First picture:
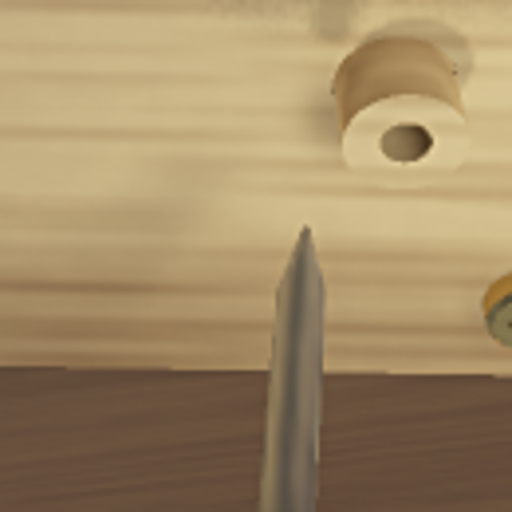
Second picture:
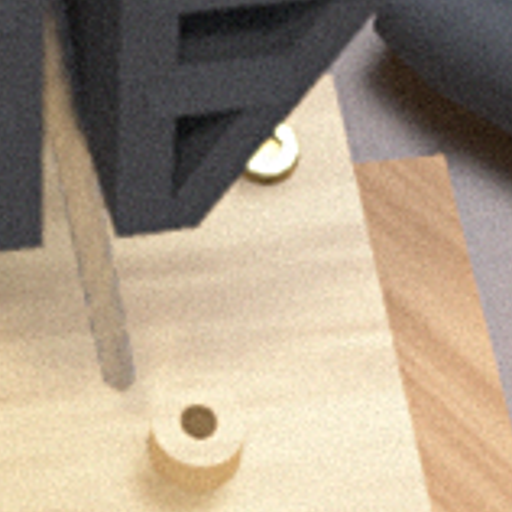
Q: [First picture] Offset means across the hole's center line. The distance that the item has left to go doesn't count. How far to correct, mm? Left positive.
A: -4.8 mm

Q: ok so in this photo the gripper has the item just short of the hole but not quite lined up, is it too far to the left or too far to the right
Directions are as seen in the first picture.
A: too far to the left

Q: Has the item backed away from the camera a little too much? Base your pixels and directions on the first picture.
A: No

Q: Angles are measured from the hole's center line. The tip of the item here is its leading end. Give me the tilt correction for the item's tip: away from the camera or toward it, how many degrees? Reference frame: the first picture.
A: Away from the camera, 5°

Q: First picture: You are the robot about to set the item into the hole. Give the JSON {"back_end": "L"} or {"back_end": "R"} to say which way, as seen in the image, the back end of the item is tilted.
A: {"back_end": "L"}
